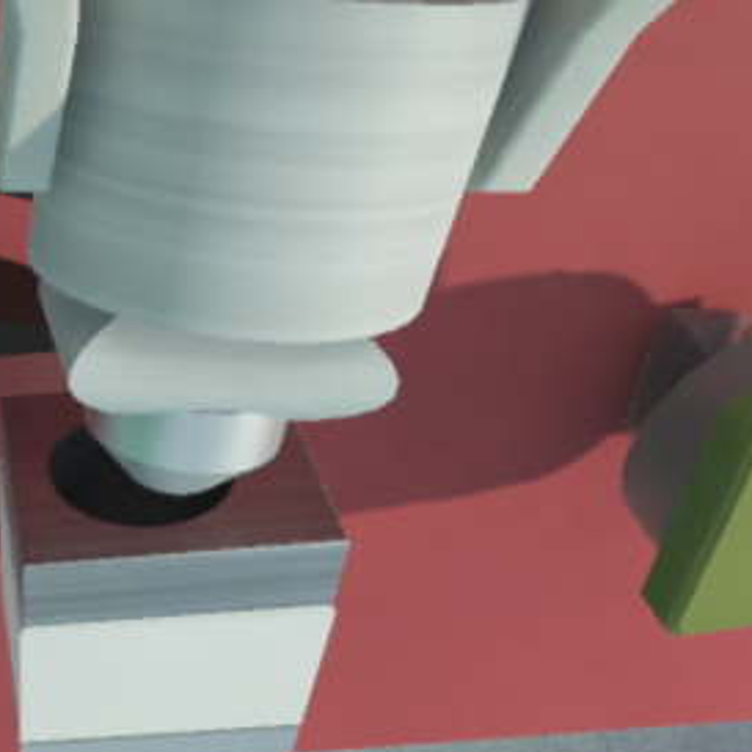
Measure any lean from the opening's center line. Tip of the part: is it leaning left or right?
Left.
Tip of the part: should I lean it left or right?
Right.
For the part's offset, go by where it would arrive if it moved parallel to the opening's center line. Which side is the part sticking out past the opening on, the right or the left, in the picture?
right
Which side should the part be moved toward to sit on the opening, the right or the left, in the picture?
left
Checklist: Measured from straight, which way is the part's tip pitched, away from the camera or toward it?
The tip is pitched 12° toward the camera.
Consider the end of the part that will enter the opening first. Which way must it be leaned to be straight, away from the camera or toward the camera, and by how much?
Away from the camera, 12°
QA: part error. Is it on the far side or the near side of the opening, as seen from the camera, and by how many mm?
Near side, 14.7 mm
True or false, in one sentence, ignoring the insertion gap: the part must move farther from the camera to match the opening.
True, it must move farther from the camera.
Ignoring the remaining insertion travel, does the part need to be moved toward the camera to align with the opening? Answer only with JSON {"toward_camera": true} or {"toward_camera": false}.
{"toward_camera": false}
